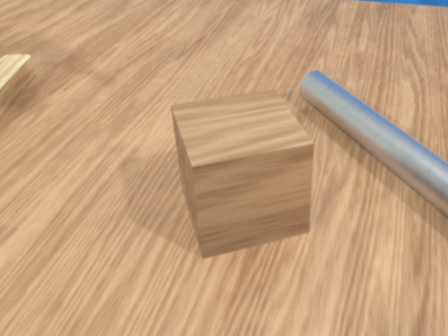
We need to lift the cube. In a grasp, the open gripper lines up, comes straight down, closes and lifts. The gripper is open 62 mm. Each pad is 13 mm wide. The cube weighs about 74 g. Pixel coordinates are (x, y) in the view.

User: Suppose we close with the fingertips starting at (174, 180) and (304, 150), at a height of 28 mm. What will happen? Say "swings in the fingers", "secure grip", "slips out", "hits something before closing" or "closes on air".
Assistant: secure grip
